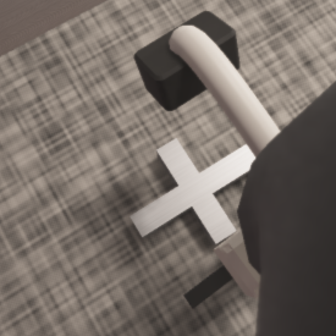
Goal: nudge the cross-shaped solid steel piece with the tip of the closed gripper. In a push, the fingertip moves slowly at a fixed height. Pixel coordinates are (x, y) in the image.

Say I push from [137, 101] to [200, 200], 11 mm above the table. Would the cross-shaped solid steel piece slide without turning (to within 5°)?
Yes.
